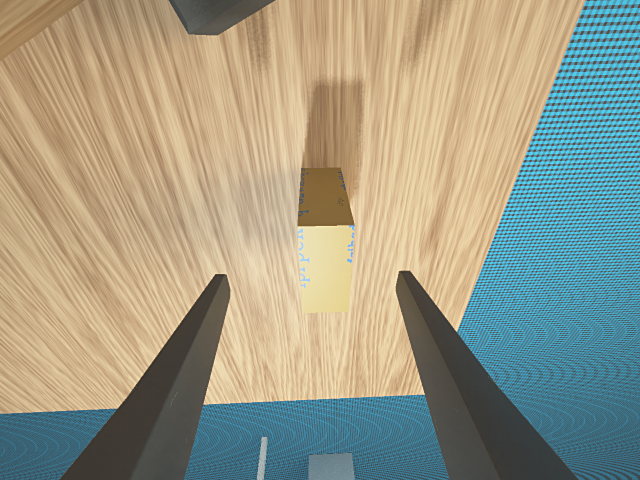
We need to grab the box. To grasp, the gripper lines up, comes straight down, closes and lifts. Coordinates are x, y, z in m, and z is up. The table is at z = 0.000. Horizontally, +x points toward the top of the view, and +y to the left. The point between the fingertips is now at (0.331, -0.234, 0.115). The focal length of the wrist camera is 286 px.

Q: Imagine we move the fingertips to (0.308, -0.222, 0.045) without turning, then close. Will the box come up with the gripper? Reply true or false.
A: true

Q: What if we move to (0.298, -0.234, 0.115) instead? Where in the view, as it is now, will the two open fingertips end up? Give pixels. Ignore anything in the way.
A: (240, 329) and (387, 325)

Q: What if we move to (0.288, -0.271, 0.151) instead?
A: (311, 408) and (482, 402)

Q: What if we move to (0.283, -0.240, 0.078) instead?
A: (264, 296) and (381, 294)

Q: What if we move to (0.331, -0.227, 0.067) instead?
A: (236, 227) and (366, 225)
